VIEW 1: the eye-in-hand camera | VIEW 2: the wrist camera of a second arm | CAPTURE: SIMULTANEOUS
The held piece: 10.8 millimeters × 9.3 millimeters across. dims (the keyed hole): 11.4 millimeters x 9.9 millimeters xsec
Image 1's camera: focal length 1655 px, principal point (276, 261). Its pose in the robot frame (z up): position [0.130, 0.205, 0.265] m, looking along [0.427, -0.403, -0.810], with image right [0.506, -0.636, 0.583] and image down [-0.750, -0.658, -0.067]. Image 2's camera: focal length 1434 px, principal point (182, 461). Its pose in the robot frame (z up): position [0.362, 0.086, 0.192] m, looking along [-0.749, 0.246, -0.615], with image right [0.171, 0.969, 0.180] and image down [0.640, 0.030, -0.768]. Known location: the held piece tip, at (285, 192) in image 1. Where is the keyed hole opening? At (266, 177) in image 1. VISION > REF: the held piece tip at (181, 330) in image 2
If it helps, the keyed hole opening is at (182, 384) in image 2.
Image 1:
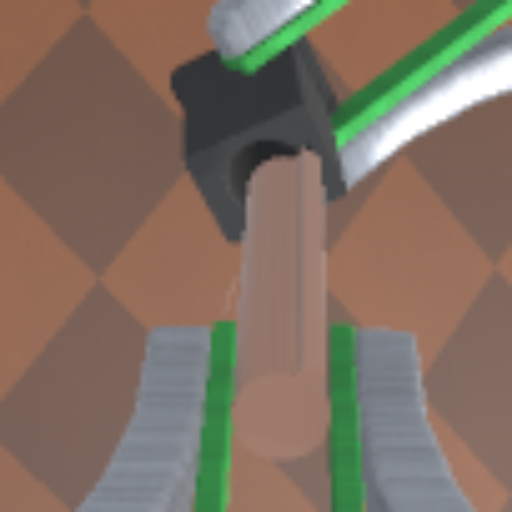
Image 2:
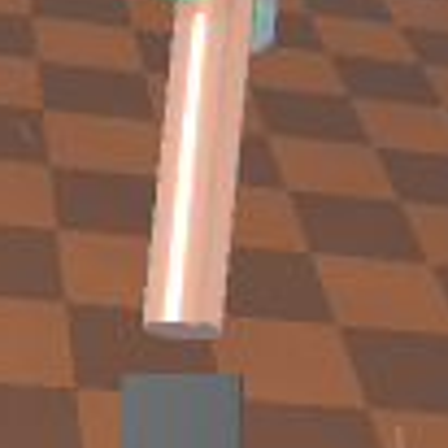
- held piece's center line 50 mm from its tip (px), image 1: (281, 389)
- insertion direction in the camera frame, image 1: [-0.07, -0.48, 0.87]
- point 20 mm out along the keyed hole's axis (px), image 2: (182, 219)
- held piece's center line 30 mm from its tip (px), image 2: (206, 88)
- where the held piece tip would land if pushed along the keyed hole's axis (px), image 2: (181, 381)
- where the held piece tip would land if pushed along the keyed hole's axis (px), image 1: (281, 170)

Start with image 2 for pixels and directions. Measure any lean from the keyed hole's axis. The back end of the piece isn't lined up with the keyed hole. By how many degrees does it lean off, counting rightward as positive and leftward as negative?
+6°

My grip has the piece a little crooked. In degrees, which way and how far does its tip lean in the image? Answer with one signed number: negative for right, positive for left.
6°

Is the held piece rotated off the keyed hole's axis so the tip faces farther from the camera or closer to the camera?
closer

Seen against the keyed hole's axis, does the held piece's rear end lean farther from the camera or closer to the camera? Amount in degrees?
farther, 2 degrees

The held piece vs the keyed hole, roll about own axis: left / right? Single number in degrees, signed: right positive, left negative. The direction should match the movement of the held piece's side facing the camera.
33

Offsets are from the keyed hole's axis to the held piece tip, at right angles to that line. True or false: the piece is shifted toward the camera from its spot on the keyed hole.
True

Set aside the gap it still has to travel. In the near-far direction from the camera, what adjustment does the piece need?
Move it farther from the camera.

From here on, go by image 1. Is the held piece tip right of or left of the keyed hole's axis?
right

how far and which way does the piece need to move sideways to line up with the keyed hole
2.0 mm left
